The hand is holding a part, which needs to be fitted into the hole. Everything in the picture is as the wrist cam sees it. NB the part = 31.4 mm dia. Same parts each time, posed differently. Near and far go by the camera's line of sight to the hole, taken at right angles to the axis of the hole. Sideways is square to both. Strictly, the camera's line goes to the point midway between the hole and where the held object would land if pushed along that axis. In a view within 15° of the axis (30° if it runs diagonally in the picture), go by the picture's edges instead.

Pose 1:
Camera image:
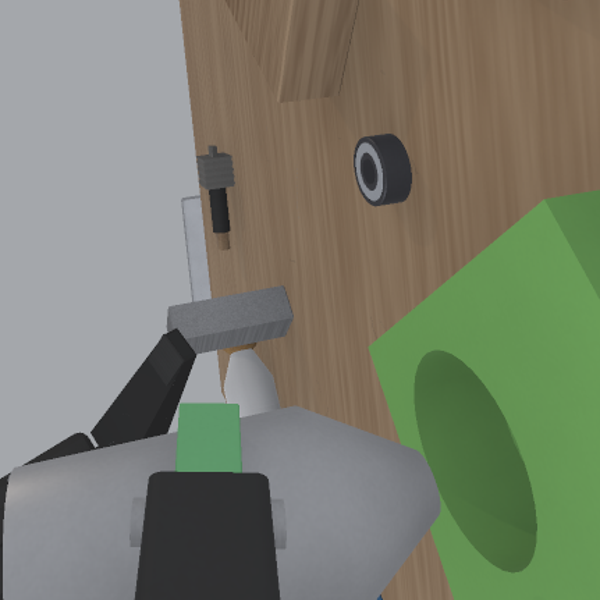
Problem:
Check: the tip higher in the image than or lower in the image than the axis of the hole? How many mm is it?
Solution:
2.5 mm lower

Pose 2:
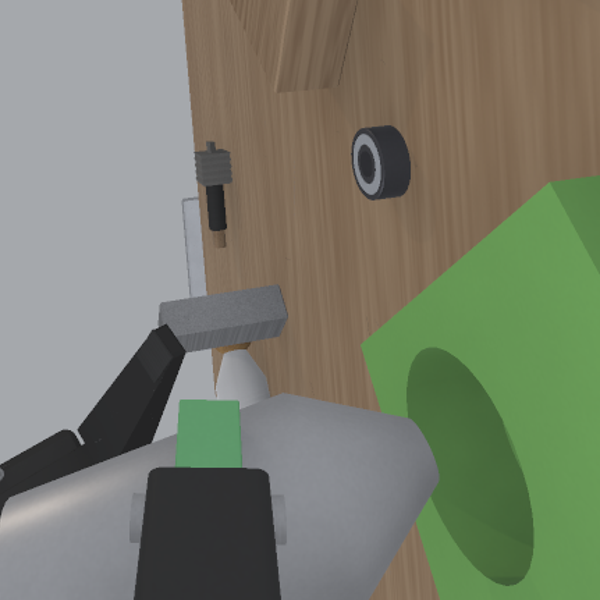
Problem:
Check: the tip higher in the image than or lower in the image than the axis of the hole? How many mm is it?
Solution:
2.3 mm higher
